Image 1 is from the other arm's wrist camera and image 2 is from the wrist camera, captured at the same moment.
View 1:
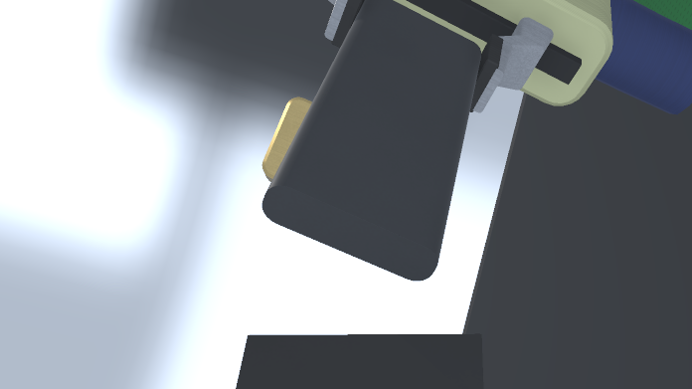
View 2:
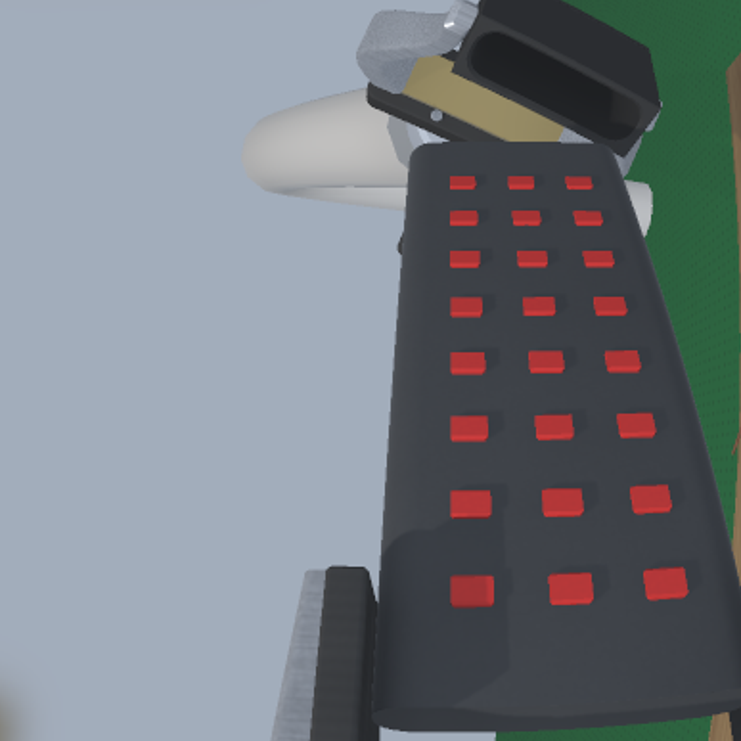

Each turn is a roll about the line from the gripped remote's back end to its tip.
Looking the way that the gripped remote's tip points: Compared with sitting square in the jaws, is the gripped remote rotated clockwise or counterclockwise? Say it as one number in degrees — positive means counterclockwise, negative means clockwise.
0
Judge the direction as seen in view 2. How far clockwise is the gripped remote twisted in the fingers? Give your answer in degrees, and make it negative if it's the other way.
0
